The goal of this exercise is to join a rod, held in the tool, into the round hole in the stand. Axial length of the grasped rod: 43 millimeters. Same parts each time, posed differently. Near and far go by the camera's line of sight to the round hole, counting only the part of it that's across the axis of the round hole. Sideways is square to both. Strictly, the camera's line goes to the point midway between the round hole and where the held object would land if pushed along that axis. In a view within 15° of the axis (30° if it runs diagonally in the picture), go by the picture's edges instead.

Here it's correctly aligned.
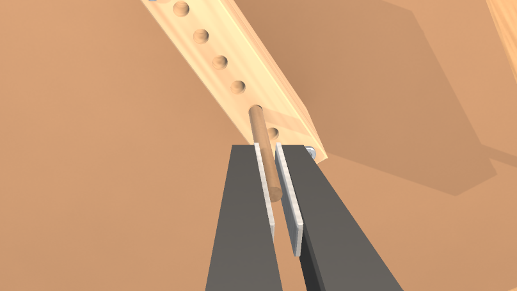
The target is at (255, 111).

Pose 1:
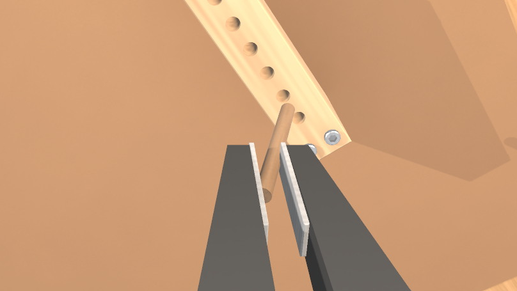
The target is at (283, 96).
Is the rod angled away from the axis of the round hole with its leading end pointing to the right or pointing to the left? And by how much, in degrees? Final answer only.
Right, 15°
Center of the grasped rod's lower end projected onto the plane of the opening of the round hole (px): (283, 96)
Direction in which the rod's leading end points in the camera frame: [0.24, -0.47, 0.85]
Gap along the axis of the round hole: 9.8 mm

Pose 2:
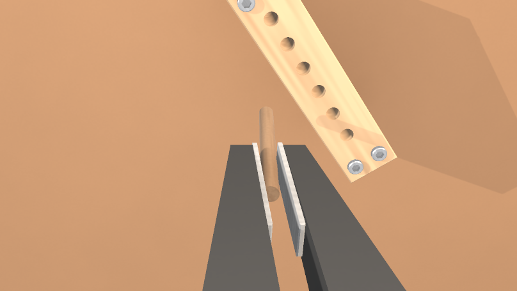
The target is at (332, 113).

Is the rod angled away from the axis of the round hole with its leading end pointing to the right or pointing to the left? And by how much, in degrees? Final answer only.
Right, 4°

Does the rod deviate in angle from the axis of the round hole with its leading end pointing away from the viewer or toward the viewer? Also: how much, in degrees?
Away, 2°
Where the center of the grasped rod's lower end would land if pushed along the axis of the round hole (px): (262, 100)
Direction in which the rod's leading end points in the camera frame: [0.06, -0.43, 0.90]
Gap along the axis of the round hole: 9.4 mm

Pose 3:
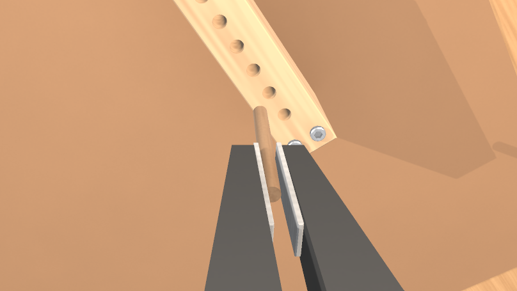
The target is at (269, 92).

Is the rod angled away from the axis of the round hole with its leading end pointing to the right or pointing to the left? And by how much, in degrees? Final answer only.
Right, 2°
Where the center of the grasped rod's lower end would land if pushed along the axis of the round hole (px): (256, 95)
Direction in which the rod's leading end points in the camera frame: [0.01, -0.44, 0.90]
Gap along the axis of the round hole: 12.2 mm
